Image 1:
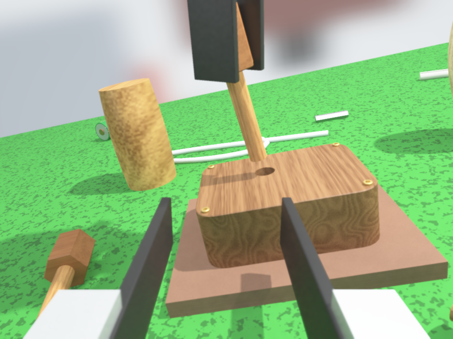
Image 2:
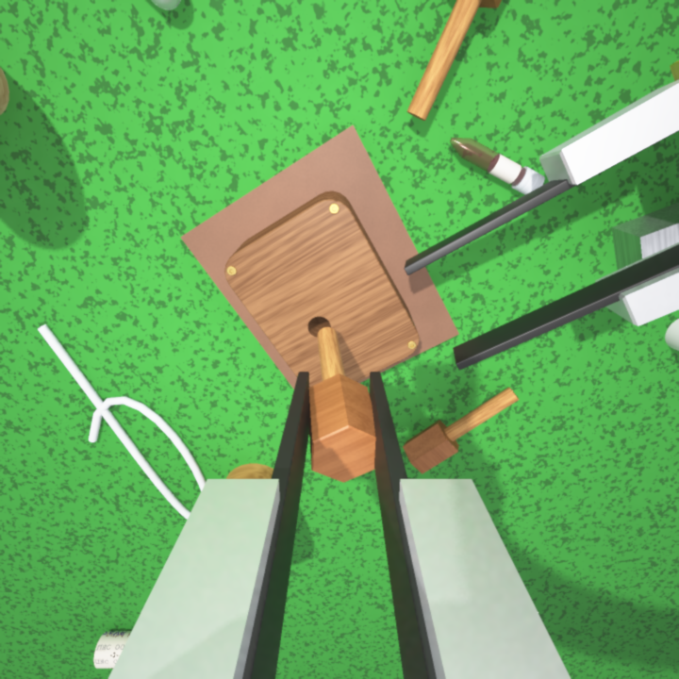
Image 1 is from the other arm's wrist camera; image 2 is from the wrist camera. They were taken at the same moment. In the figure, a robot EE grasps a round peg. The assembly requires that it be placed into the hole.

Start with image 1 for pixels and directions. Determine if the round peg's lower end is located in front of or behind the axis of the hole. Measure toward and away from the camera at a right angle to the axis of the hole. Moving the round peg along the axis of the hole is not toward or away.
in front
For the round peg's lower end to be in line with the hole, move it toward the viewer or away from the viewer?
away
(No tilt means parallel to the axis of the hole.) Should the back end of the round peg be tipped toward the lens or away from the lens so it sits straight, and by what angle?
Away from the lens, 3°
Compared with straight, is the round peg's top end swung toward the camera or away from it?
The top end is swung toward the camera.
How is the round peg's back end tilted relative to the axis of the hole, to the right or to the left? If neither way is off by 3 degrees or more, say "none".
left
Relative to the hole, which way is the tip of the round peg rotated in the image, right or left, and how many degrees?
Right, 6 degrees
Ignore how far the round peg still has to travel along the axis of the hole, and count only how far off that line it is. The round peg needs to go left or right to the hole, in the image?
Right
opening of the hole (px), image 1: [264, 171]
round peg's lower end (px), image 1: [258, 157]
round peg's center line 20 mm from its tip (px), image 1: [248, 123]
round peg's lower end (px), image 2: [327, 336]
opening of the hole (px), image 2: [319, 327]
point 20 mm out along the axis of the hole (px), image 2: [317, 345]
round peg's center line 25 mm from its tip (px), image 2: [331, 365]
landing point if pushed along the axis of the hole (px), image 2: [327, 327]
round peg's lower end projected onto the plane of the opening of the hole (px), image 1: [261, 174]
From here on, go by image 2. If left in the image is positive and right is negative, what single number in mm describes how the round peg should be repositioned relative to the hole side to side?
+4.1 mm
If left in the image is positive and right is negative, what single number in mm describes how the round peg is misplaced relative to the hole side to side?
-4.1 mm
